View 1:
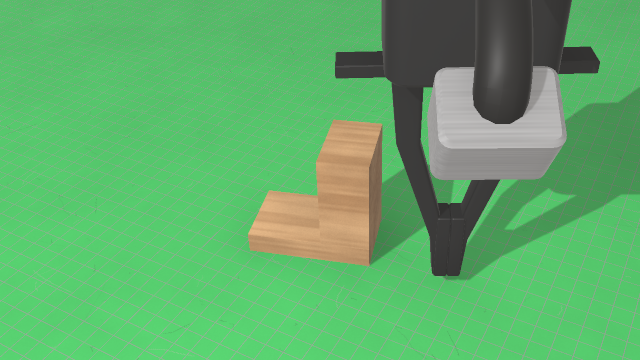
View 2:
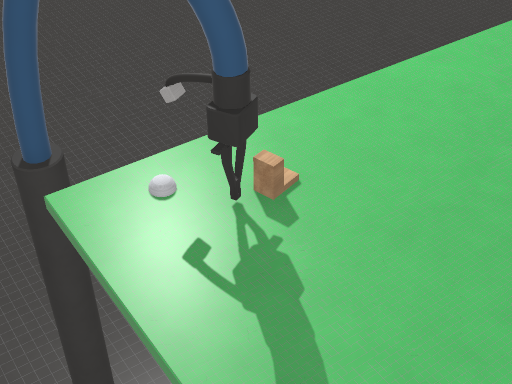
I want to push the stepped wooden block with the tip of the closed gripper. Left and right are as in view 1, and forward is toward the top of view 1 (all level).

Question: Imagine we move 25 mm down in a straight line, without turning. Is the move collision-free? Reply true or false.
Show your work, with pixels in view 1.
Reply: Path of the gripper's tip: [445, 267] to [442, 299]
Height above the table: 10 mm to -15 mm
After 10 mm, a finger hits the table at [433, 288].
Answer: false
